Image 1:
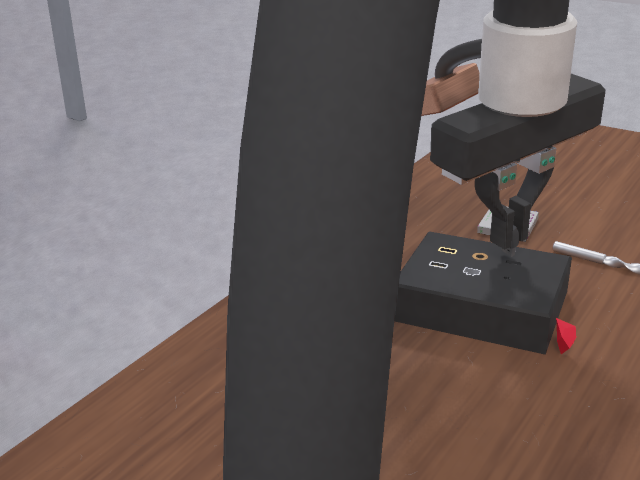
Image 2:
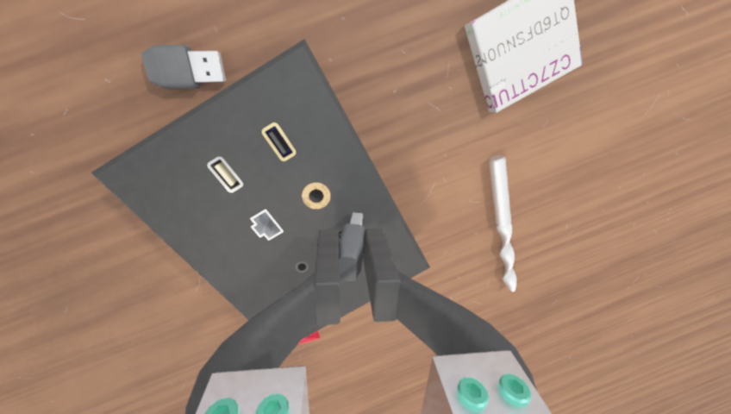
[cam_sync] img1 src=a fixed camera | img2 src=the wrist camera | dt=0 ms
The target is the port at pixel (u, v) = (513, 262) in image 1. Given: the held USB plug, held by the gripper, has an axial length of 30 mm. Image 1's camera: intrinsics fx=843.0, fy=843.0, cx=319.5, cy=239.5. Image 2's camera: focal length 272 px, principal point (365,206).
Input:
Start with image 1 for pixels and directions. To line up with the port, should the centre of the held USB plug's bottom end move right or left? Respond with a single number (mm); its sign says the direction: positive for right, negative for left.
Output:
5.3
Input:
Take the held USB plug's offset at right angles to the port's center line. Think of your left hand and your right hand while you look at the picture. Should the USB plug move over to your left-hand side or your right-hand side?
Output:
It should move over to the right-hand side.
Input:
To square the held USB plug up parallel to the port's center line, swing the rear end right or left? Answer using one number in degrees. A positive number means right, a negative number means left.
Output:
2
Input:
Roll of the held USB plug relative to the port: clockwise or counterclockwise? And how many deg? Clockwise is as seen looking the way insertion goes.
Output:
clockwise, 31°
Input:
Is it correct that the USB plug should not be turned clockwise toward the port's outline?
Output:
Yes
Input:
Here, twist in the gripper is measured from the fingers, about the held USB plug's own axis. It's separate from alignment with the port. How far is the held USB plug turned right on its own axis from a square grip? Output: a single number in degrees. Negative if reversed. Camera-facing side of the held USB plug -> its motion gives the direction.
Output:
1
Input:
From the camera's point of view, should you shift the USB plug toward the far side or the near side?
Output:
The near side
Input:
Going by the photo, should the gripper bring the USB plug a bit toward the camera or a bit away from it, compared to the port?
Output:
A bit toward the camera, 10.2 mm.
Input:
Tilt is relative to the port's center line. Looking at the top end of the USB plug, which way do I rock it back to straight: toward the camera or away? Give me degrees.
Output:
Away from the camera, 17°
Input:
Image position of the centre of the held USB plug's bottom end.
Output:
(507,252)
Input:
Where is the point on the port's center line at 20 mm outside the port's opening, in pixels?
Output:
(515,240)
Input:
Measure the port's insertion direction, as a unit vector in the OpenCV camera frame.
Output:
[0.02, 0.88, 0.47]
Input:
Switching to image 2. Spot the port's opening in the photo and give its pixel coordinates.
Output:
(347,240)
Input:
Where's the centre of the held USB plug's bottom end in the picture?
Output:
(357,223)
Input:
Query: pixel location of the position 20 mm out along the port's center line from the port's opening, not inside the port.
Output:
(352,263)
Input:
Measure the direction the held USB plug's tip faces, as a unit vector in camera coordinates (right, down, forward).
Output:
[0.09, -0.52, 0.85]
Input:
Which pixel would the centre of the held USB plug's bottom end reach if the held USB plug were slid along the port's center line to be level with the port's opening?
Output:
(356,220)
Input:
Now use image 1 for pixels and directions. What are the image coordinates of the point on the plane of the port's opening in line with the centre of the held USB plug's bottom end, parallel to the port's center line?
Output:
(507,255)
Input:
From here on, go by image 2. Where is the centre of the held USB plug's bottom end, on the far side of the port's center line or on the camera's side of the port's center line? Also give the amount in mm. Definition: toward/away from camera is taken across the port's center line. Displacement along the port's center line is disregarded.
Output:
camera's side, 9.3 mm
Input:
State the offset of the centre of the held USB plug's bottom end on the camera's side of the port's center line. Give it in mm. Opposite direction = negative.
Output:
9.3
